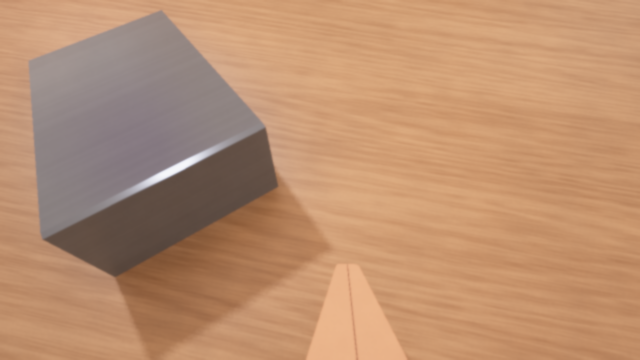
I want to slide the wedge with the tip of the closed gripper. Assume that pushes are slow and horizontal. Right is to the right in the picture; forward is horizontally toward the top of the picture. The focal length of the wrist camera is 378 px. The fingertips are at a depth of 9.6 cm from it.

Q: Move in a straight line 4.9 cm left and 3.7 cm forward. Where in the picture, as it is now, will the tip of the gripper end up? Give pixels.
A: [179, 146]

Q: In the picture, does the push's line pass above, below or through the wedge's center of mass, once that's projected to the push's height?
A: Through it

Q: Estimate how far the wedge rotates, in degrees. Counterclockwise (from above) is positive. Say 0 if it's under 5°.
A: 0

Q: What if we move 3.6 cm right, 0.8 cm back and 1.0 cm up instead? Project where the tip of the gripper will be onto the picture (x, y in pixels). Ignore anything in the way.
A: [513, 294]

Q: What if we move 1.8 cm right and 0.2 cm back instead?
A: [420, 276]
